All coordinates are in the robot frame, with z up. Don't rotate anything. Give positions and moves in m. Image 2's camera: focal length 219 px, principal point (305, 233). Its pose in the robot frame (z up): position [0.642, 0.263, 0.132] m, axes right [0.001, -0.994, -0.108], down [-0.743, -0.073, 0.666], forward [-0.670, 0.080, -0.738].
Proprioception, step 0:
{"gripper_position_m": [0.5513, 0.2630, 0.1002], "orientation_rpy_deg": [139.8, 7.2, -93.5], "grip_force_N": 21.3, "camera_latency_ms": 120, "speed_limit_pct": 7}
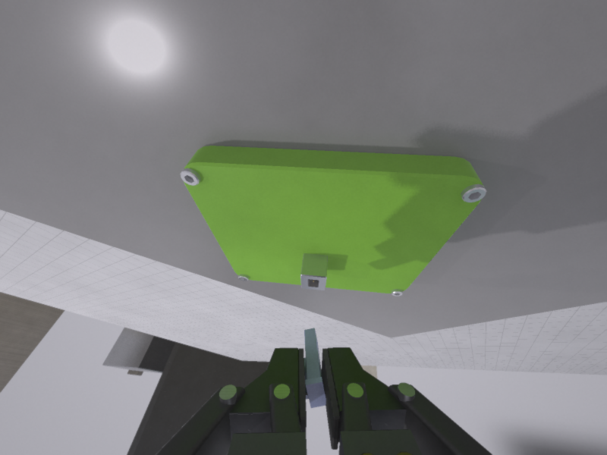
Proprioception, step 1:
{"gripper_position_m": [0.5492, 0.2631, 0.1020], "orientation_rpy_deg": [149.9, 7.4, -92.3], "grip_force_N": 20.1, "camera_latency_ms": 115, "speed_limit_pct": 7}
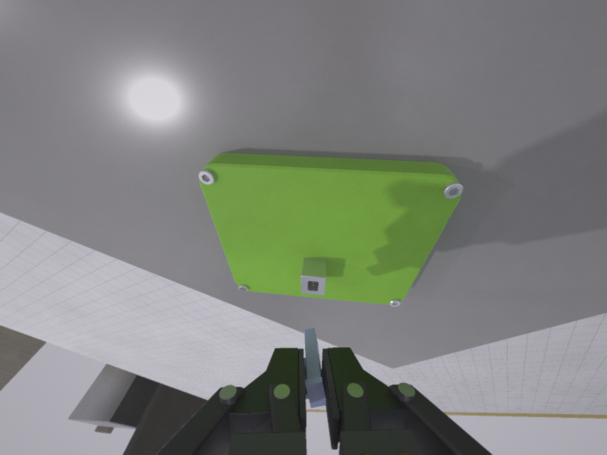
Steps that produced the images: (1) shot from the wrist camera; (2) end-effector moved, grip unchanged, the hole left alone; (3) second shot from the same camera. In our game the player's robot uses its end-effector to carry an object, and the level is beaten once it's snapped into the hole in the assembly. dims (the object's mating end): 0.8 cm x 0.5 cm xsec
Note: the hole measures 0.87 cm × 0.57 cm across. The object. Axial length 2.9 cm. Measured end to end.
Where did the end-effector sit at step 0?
[0.5513, 0.2630, 0.1002]
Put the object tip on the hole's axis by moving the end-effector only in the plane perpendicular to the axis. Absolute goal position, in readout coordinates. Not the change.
[0.5534, 0.2642, 0.1020]
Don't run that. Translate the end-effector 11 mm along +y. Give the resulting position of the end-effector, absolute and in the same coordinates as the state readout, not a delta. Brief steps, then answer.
Now at [0.5492, 0.2631, 0.1020]
Move by [0.0000, 0.0110, 0.0000]
x: 0.5492 + 0.0000 = 0.5492
y: 0.2631 + 0.0110 = 0.2741
z: 0.1020 + 0.0000 = 0.1020
Answer: [0.5492, 0.2741, 0.1020]
